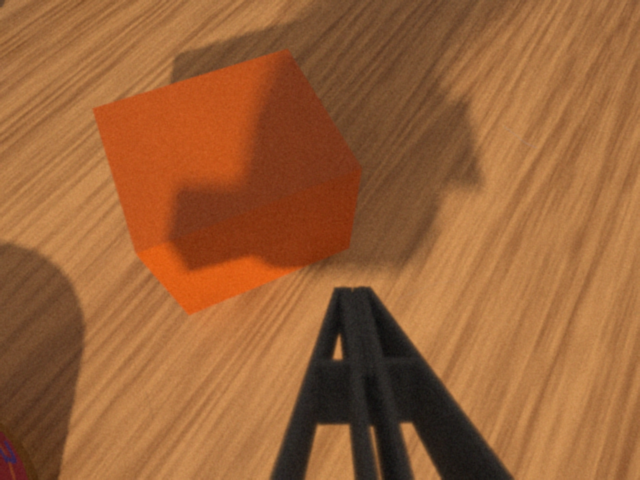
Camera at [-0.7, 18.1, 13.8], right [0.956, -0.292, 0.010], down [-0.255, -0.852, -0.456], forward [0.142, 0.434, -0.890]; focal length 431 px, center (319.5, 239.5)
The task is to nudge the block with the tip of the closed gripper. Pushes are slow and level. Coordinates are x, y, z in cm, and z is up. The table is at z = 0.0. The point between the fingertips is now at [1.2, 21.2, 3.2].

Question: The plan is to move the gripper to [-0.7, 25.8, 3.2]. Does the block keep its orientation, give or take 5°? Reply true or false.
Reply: true

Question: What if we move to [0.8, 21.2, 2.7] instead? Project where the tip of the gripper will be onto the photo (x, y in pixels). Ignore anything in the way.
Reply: [334, 318]

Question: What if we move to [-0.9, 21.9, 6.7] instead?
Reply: [244, 244]

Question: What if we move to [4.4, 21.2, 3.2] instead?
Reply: [466, 275]
